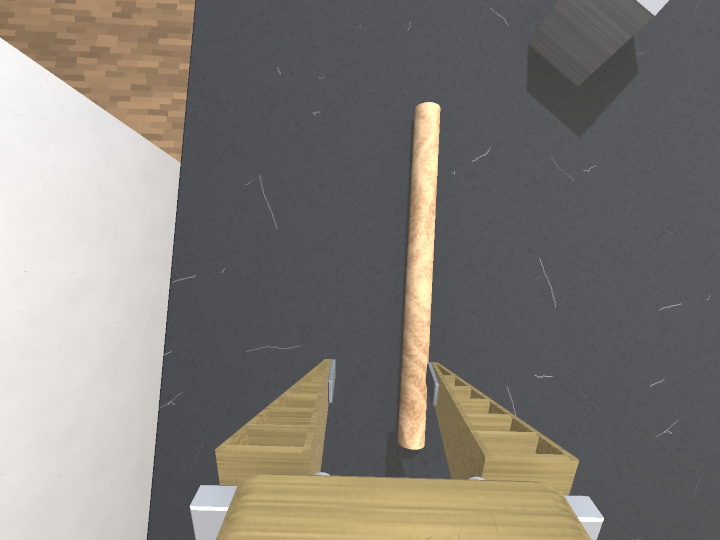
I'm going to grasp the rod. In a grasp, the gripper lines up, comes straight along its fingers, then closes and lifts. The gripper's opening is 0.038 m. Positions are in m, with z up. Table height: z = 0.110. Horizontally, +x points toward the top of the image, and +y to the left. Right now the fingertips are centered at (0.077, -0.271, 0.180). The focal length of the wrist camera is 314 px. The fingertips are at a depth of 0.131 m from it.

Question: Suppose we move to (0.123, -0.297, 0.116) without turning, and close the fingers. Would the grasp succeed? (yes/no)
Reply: yes

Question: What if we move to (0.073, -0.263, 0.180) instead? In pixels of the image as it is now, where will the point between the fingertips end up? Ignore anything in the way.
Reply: (360, 379)

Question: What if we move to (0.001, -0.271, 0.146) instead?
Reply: (376, 502)
